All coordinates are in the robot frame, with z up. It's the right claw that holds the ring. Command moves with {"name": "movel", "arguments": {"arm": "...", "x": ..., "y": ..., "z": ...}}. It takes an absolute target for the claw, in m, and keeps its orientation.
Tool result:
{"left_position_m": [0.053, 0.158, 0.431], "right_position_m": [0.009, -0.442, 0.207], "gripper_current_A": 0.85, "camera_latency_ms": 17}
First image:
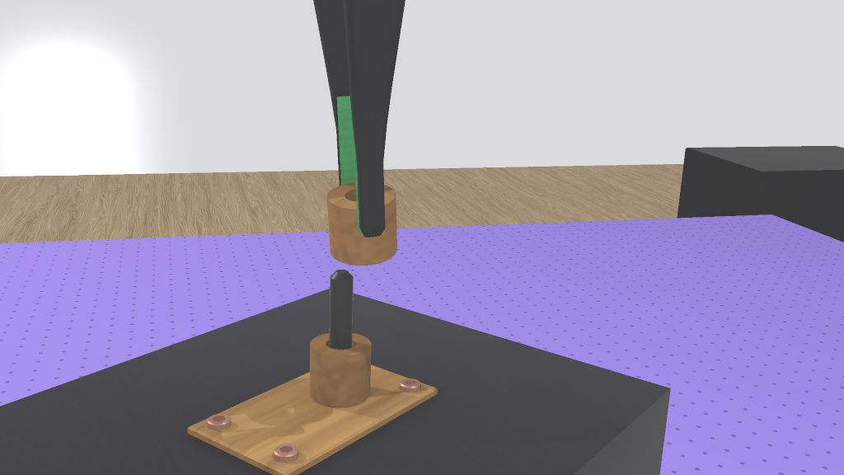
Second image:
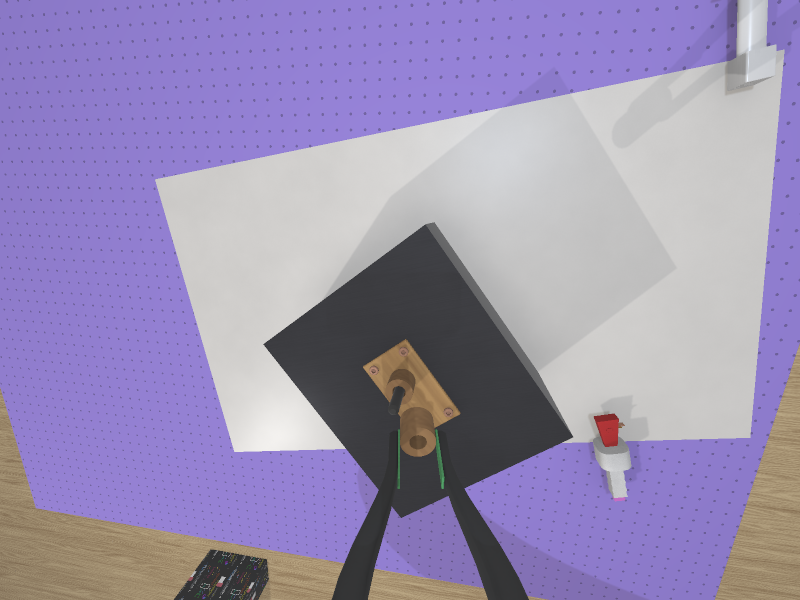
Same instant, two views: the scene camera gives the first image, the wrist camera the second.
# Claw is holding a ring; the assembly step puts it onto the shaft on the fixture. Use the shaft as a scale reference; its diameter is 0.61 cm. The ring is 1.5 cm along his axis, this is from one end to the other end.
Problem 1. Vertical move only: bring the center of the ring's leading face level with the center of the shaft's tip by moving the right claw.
{"name": "movel", "arguments": {"arm": "right", "x": 0.009, "y": -0.442, "z": 0.197}}
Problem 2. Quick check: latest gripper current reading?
0.85 A
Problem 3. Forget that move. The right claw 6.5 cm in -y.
{"name": "movel", "arguments": {"arm": "right", "x": 0.009, "y": -0.507, "z": 0.207}}
